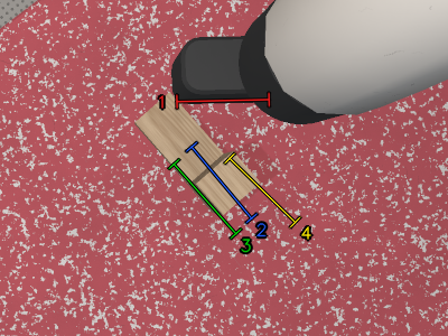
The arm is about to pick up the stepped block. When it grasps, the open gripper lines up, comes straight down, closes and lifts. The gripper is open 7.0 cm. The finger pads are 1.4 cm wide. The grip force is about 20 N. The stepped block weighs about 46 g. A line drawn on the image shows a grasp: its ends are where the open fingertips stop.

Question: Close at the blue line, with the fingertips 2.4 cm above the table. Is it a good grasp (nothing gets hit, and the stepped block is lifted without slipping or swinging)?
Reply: Yes.
